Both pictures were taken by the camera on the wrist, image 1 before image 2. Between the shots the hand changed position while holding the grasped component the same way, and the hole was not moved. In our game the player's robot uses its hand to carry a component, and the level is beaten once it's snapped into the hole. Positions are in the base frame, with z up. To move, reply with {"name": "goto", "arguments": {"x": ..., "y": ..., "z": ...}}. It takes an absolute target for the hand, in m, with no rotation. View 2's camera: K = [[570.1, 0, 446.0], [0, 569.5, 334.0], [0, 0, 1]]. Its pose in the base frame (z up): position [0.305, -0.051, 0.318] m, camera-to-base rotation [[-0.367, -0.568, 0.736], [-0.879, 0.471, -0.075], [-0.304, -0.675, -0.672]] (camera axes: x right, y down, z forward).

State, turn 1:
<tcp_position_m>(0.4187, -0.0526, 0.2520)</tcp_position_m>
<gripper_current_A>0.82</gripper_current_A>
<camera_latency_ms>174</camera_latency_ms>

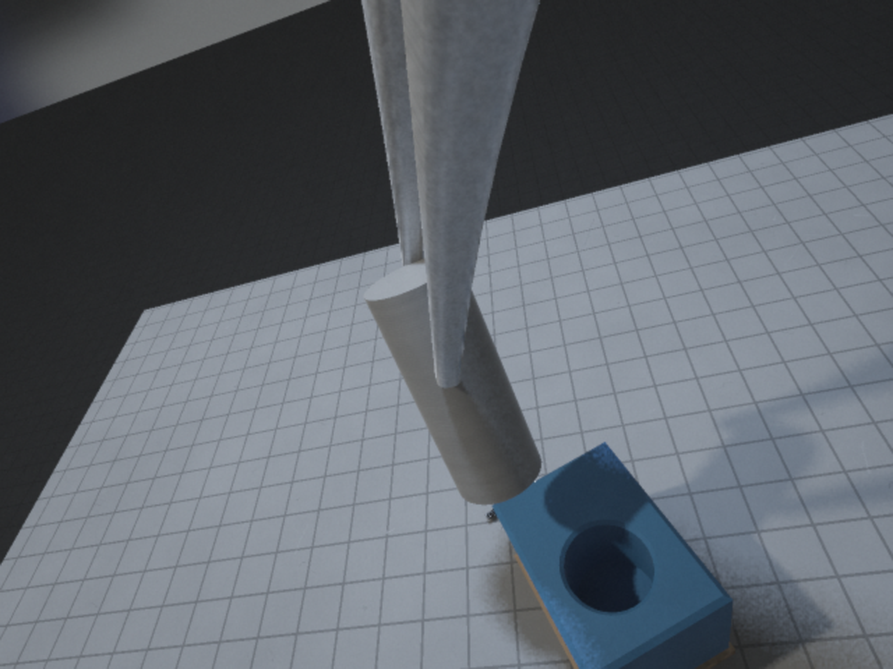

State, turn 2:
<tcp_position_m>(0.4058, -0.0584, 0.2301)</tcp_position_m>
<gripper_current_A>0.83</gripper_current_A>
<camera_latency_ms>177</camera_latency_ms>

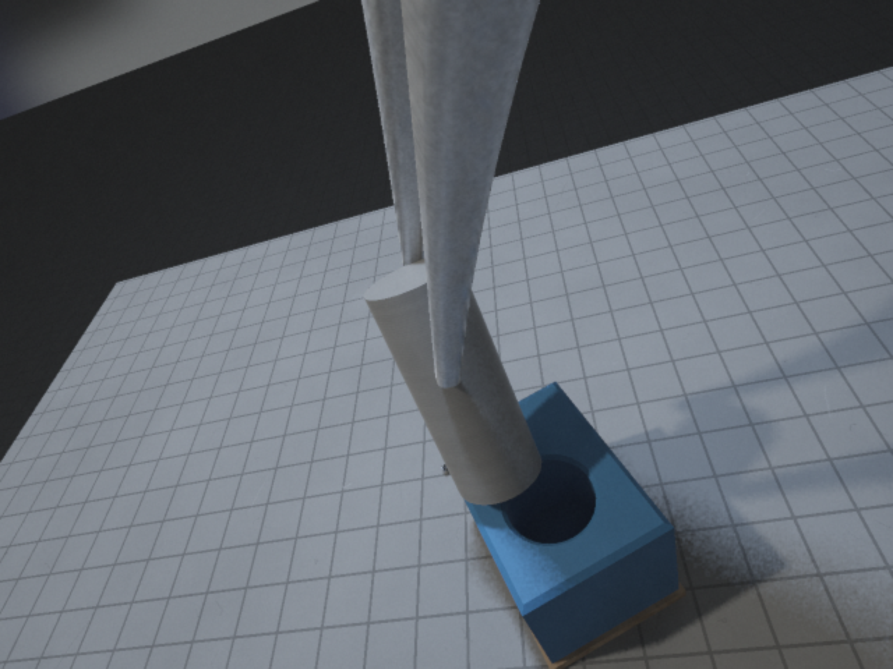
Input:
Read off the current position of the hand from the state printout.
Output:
(0.4058, -0.0584, 0.2301)
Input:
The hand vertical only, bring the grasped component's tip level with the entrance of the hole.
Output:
{"name": "goto", "arguments": {"x": 0.4058, "y": -0.0584, "z": 0.2244}}
